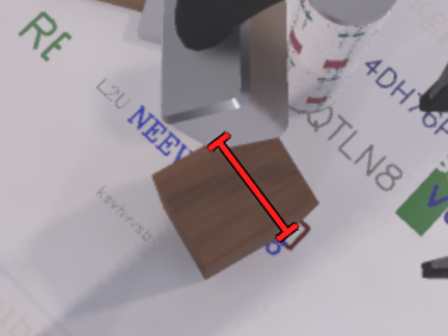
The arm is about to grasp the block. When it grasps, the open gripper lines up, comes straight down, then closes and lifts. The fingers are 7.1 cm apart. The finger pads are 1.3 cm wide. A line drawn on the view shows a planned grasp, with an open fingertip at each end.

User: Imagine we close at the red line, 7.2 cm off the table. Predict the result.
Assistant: It's held firmly, and lifts cleanly.
